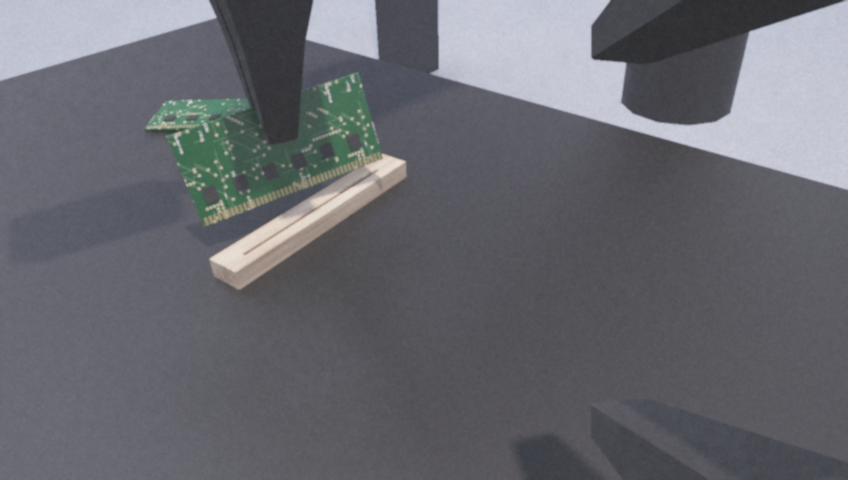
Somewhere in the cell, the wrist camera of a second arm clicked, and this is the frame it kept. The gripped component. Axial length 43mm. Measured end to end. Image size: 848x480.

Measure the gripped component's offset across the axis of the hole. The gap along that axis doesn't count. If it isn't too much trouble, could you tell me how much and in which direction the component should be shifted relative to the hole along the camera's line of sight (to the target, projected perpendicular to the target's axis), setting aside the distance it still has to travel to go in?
4.4 mm toward the camera
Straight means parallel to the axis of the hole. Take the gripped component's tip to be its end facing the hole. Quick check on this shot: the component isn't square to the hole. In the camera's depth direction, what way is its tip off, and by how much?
Toward the camera, 12.9°
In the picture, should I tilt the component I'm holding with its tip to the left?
Yes
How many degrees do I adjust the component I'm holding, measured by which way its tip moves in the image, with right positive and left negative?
-10.2°
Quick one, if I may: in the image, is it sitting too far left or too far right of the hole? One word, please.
left
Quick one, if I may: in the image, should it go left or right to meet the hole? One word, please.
right
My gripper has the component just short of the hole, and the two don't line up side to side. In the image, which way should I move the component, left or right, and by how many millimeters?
Right, 7.9 mm
